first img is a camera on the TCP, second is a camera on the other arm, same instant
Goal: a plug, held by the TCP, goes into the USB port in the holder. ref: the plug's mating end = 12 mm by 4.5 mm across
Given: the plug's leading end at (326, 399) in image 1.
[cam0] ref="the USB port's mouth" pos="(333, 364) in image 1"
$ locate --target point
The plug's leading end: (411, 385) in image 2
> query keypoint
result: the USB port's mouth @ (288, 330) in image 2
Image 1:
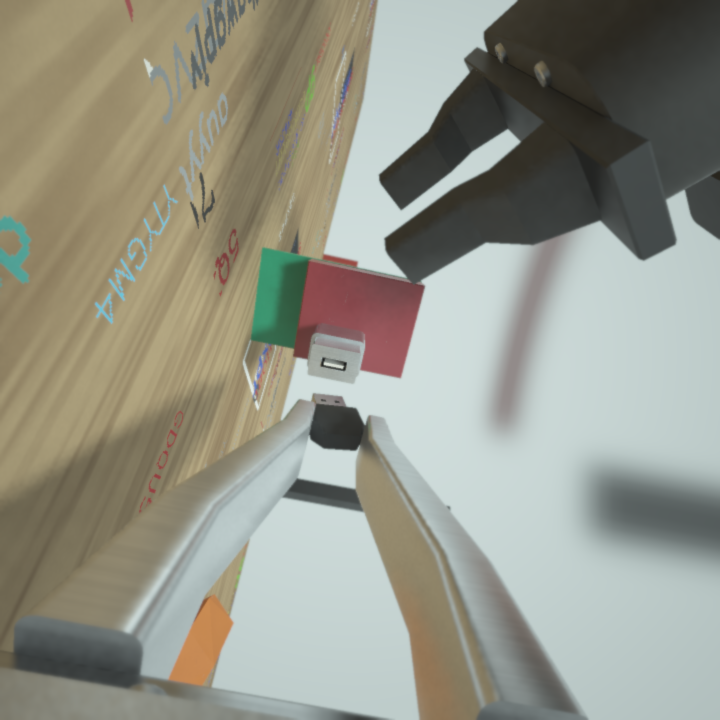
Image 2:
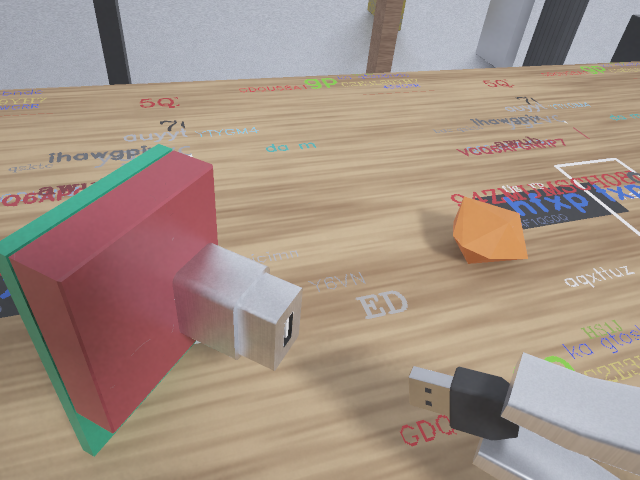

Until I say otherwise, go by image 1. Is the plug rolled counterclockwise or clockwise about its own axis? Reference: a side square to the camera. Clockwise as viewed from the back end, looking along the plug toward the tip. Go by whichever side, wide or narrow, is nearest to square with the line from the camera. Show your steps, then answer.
Across its tip, its midline runs from (311, 397) to (341, 401)
Square to the camera, that would run from (312, 404) to (341, 394)
So it's rolled about 29° clockwise
Answer: Clockwise

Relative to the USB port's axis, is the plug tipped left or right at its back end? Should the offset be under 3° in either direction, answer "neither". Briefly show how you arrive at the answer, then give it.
Tip at (326, 399)
20 mm back along its center line: (336, 426)
If it were straight, that would be at (321, 424)
The difference has a component of 14.8 px right
At about 2.93 px/mm, that's 14.8 / 2.93 = 5.1 mm
Its back end leans asin(5.1 / 20) = 15° that way, so its tip points left
Answer: Right

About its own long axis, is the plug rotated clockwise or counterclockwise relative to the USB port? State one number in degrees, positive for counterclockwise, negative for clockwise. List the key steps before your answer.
Across its tip, its midline runs from (311, 397) to (341, 401)
Matched to the USB port, that would run from (311, 398) to (341, 400)
So it's rolled about 2° clockwise
Answer: -2

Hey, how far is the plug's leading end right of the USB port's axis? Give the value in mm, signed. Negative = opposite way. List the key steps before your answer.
Tip at (326, 399), USB port at (333, 364)
Gap along the axis ≈ 40.4 mm
Pushed straight in, it lands at (334, 364)
Its miss has a component of 0.3 px right
Scale that way ≈ 2.04 px/mm
Offset = 0.3 / 2.04 = 0.1 mm
Answer: +0.1

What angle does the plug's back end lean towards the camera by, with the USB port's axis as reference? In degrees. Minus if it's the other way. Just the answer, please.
0

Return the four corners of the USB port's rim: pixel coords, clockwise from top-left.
(322, 356), (347, 362), (345, 371), (320, 366)

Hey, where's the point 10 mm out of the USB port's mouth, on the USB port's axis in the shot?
(332, 371)

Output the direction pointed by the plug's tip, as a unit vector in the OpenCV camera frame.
[-0.23, -0.35, 0.91]

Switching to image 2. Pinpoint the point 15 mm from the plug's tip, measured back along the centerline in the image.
(463, 400)

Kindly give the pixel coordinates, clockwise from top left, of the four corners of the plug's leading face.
(412, 365), (414, 393), (409, 405), (408, 376)

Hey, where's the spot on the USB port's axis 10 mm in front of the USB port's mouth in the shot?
(316, 343)

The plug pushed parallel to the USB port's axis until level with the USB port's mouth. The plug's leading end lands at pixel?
(288, 329)
